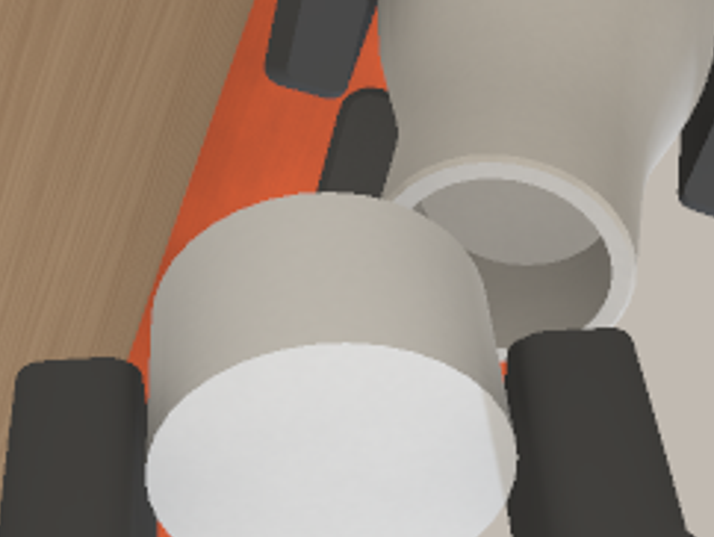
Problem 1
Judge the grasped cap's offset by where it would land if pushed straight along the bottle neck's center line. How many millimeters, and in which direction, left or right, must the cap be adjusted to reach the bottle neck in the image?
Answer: 11.8 mm, right
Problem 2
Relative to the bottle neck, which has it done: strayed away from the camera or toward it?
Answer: away
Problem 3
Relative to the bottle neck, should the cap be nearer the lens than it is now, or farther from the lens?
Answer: Nearer
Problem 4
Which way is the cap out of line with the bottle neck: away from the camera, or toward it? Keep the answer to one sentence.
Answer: It is out of line away from the camera.
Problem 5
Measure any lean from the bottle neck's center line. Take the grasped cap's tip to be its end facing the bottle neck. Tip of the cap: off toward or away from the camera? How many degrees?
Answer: Away, 3°
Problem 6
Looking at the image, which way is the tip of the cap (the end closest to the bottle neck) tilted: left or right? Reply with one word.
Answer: left
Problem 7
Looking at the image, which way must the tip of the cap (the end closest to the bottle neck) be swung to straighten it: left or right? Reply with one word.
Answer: right
